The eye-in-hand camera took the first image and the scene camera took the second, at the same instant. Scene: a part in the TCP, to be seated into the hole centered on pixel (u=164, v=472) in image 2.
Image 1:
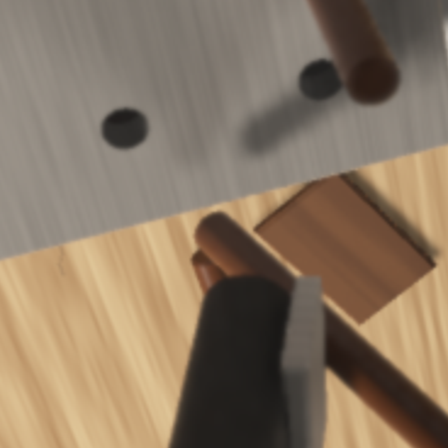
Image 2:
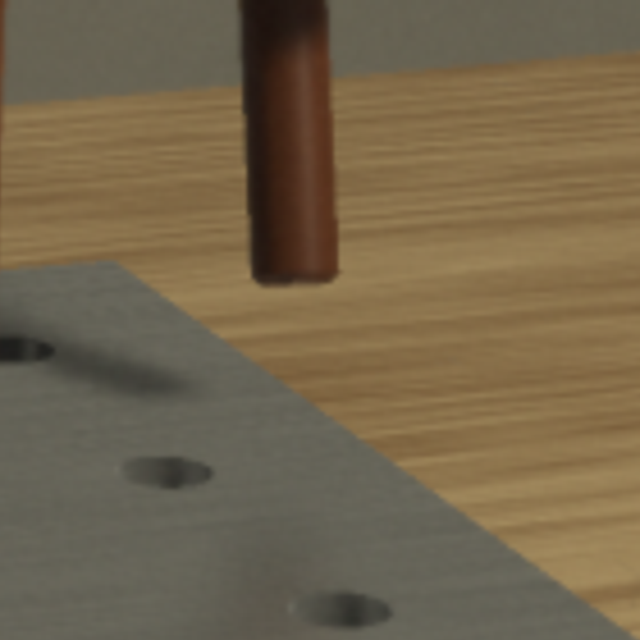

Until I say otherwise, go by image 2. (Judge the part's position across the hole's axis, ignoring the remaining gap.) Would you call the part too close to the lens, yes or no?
No

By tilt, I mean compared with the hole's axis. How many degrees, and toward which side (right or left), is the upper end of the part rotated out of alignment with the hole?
5.6° to the left

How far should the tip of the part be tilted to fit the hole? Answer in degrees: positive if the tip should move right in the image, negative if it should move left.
-5.6°

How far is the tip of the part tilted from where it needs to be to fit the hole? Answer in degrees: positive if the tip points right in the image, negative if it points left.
+5.6°

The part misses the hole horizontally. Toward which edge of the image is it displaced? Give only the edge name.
right

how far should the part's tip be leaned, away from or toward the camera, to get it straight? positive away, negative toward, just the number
+20.7°

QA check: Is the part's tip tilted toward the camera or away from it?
The tip is tilted 20.7° toward the camera.
